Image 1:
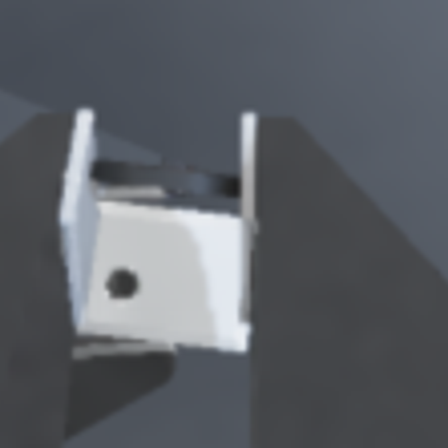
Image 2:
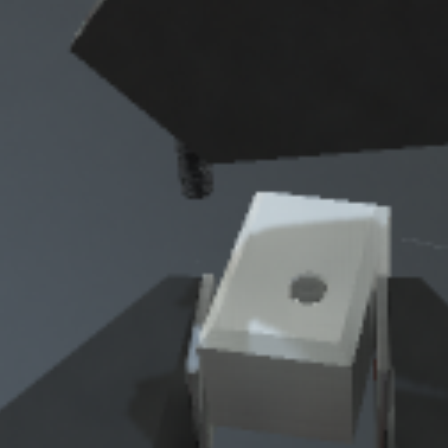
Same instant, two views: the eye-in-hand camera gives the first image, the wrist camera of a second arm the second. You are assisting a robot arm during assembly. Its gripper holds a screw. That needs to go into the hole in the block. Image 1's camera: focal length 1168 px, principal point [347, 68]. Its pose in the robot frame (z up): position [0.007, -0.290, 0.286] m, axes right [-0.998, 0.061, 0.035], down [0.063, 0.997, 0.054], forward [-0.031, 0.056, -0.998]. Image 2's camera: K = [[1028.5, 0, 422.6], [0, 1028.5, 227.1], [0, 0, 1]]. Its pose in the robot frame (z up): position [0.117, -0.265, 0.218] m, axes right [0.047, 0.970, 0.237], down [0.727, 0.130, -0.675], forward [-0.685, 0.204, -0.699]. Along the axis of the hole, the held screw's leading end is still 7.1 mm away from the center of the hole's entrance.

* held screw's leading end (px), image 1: [188, 180]
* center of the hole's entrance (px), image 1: [121, 285]
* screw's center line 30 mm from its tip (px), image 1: [164, 178]
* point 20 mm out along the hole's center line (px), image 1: [106, 290]
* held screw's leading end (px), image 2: [197, 189]
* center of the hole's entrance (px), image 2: [308, 288]
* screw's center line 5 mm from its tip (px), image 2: [194, 159]
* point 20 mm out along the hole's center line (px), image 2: [301, 160]
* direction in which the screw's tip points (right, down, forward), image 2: [-0.08, 0.70, 0.71]
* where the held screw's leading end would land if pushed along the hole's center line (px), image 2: [203, 231]
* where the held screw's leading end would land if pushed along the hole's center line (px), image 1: [190, 183]
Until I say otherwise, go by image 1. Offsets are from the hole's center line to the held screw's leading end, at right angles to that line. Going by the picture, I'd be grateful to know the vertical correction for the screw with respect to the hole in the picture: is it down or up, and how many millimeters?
Down, 14.4 mm
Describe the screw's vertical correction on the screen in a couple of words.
Move it down
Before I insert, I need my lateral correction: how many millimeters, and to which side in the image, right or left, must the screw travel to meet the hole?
9.3 mm, left
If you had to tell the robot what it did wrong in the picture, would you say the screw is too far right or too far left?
I'd say it's too far right.
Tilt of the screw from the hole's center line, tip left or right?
right
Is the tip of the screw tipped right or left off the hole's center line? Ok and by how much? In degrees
right, 3 degrees
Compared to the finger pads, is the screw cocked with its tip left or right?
right
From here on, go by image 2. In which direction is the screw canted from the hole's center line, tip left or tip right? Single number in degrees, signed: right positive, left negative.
-2
